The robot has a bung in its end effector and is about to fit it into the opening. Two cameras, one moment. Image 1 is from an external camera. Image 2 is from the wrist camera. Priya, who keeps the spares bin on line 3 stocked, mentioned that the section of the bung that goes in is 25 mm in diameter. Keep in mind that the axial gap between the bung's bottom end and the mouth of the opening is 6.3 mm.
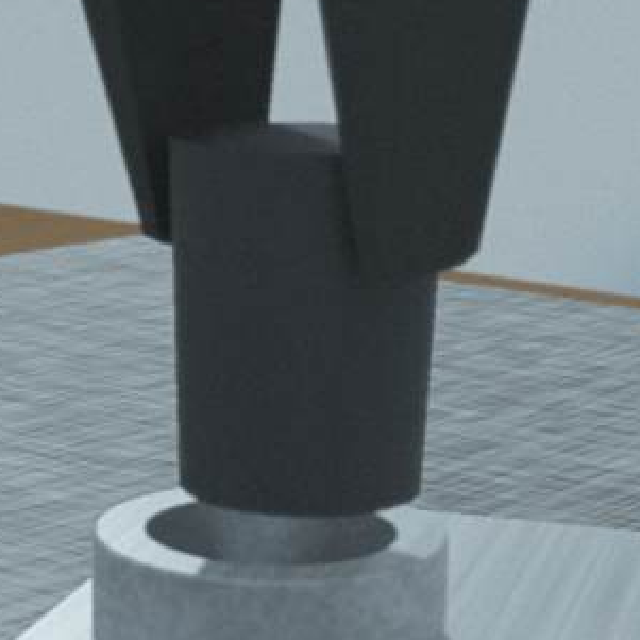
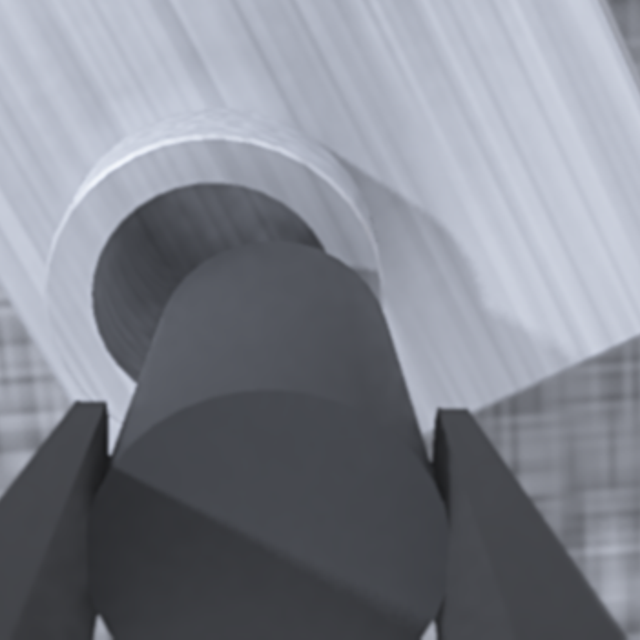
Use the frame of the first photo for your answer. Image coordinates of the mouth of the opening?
[270, 528]
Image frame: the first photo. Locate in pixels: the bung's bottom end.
[299, 484]
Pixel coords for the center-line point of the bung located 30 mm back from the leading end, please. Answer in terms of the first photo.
[308, 177]
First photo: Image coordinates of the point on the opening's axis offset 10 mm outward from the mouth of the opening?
[273, 431]
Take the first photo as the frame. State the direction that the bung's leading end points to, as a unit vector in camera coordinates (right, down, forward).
[-0.02, 0.99, 0.17]
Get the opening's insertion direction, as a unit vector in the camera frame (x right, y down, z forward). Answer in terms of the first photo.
[-0.02, 0.99, 0.17]
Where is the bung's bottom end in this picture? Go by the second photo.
[273, 351]
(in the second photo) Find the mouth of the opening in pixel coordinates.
[214, 299]
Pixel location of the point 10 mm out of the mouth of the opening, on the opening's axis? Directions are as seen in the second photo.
[208, 340]
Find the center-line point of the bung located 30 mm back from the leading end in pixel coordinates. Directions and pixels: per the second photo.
[269, 526]
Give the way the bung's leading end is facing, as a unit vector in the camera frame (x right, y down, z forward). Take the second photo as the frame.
[-0.02, -0.23, 0.97]
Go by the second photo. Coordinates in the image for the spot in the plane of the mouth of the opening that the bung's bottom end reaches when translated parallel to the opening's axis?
[274, 325]
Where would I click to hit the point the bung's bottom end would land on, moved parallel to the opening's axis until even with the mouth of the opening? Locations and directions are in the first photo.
[297, 547]
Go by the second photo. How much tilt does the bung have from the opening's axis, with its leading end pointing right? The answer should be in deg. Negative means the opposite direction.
0.0
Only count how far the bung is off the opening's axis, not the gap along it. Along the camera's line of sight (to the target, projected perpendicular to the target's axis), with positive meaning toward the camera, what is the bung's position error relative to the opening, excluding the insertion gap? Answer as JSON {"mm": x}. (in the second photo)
{"mm": -2.4}
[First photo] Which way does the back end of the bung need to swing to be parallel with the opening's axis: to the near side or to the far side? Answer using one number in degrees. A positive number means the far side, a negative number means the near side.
0.0
